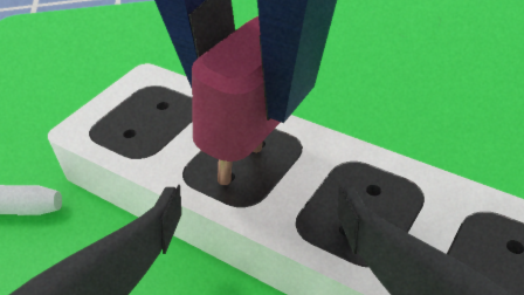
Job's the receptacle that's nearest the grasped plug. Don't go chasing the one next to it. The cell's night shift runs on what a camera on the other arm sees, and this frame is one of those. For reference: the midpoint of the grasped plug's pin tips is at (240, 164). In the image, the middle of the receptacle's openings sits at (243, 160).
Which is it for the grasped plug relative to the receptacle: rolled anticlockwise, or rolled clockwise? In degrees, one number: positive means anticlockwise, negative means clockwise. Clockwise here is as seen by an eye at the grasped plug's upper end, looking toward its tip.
0

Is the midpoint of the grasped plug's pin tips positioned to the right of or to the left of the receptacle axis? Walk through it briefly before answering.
Tip at (240, 164), receptacle at (243, 160)
Gap along the axis ≈ 1.1 mm
Pushed straight in, it lands at (240, 166)
Its miss has a component of 3.7 px to the left
Scale that way ≈ 2.92 px/mm
Offset = 3.7 / 2.92 = 1.3 mm
Final answer: left

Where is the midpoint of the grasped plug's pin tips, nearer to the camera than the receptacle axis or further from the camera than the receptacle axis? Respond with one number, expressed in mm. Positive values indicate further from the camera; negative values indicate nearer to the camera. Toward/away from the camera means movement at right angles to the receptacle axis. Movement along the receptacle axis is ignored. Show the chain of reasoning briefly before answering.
Tip at (240, 164), receptacle at (243, 160)
Gap along the axis ≈ 1.1 mm
Pushed straight in, it lands at (240, 166)
Its miss has a component of 6.5 px nearer to the camera
Scale that way ≈ 2.02 px/mm
Offset = 6.5 / 2.02 = 3.2 mm
Final answer: -3.2

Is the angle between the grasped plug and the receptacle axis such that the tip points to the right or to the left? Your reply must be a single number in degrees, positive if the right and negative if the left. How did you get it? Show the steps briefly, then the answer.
Tip at (240, 164)
30 mm back along its center line: (247, 93)
If it were straight, that would be at (233, 90)
The difference has a component of 13.5 px to the right
At about 3.4 px/mm, that's 13.5 / 3.4 = 4.0 mm
Its upper end leans asin(4.0 / 30) = 8° that way, so its tip points to the left
Final answer: -8

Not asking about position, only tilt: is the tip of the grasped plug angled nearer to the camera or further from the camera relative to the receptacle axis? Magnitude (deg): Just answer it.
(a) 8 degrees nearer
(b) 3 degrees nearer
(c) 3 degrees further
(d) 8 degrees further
c

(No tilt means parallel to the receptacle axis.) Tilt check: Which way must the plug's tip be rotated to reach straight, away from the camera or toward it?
The tip must be rotated 3° toward the camera.

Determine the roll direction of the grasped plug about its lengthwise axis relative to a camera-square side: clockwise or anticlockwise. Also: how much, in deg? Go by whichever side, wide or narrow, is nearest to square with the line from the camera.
30 degrees clockwise

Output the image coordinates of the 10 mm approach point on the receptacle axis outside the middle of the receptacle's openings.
(241, 138)

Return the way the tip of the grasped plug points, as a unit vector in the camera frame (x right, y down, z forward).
[-0.10, 0.63, 0.77]
